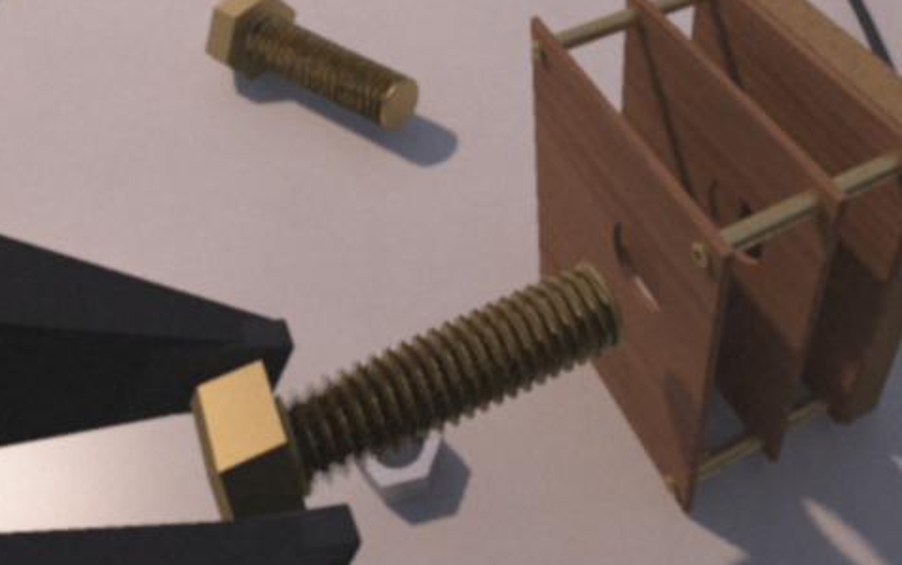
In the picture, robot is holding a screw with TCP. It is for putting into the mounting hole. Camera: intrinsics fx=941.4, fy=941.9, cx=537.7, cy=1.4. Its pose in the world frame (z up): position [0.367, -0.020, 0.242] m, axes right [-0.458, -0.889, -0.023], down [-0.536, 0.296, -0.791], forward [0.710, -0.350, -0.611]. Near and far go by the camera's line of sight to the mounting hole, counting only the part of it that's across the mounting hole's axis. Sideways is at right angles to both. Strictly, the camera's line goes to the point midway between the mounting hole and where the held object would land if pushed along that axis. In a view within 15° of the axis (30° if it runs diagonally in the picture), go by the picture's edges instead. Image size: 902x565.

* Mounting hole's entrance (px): (636, 266)
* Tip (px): (602, 303)
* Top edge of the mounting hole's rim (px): (616, 223)
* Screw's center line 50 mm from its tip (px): (383, 403)
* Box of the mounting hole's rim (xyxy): [613, 222, 662, 311]
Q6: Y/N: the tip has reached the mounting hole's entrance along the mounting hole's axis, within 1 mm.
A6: No
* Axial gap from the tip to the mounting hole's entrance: 11.0 mm
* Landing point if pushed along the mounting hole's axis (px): (645, 283)
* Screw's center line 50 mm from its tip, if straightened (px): (383, 406)
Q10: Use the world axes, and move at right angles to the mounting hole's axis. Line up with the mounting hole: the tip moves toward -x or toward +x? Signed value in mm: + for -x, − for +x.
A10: -3.7
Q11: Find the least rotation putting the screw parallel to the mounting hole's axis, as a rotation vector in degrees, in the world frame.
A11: [-1, 0, 0]
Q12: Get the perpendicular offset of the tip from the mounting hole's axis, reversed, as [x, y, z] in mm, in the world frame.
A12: [3.7, 0.0, 1.5]
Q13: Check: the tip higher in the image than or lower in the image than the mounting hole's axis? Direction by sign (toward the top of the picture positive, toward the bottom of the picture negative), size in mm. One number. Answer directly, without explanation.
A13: -3.9
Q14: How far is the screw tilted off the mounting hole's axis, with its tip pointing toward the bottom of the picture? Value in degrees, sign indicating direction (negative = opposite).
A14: +1
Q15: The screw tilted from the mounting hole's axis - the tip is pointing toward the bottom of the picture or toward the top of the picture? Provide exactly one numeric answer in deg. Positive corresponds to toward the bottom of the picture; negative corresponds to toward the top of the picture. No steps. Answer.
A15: +1
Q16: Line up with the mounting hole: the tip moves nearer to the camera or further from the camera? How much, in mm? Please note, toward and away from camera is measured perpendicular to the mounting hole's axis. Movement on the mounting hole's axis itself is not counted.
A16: Further, 0.6 mm
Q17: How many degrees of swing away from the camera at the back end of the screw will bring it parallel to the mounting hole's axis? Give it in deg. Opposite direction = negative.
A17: +1
